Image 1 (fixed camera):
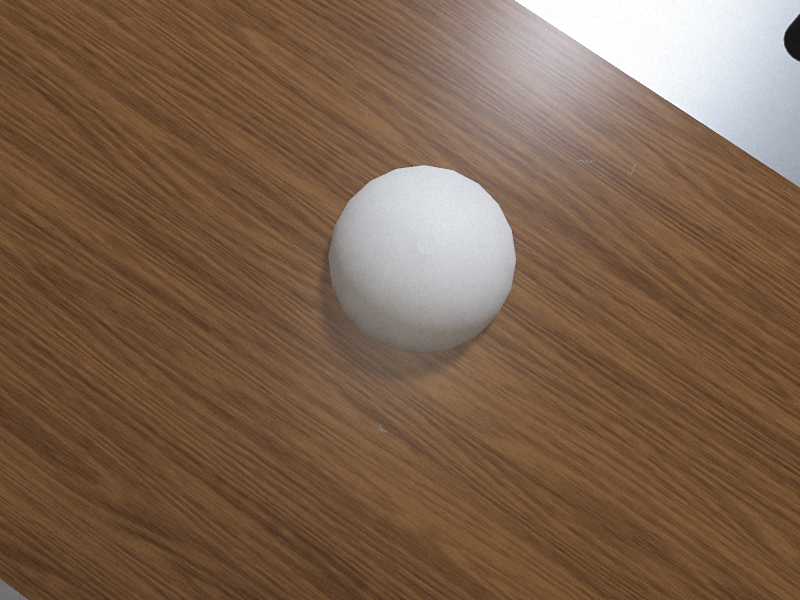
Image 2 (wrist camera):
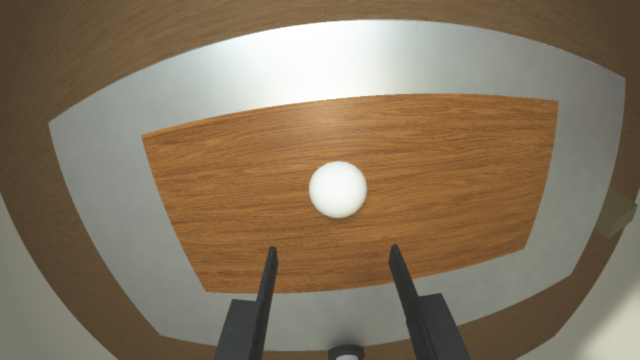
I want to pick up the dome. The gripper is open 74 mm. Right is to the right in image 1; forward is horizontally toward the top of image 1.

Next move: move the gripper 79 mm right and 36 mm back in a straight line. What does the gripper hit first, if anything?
Nothing
